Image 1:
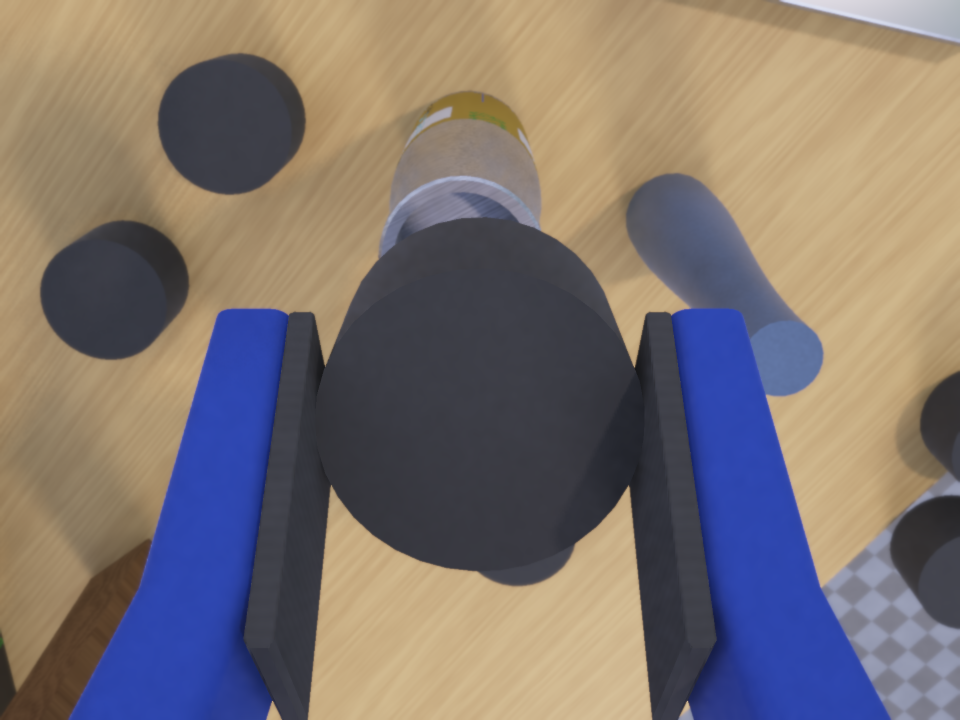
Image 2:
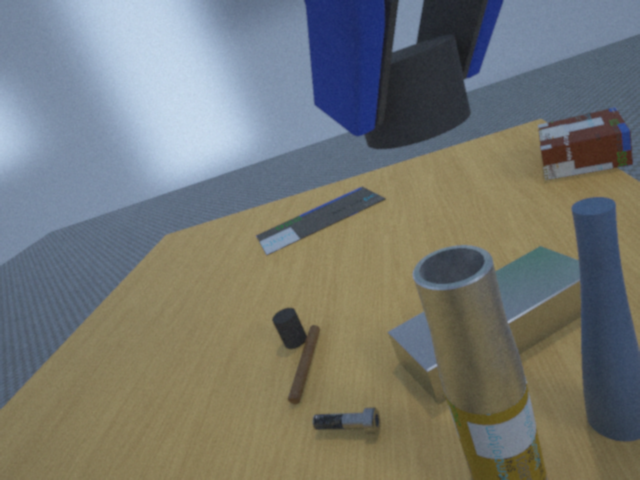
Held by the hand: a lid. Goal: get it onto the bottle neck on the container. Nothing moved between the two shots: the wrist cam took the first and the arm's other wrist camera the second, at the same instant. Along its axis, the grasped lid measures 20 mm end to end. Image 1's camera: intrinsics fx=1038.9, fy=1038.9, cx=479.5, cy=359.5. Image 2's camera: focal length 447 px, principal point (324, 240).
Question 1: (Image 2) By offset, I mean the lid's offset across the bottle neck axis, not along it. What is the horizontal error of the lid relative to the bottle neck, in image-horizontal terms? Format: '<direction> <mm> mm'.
right 1.0 mm
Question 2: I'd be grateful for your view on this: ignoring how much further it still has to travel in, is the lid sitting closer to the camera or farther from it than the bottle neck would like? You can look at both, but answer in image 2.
farther
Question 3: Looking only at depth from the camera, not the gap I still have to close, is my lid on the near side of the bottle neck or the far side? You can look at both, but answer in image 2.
It's on the far side.
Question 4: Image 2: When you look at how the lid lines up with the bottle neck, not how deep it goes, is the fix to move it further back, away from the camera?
No
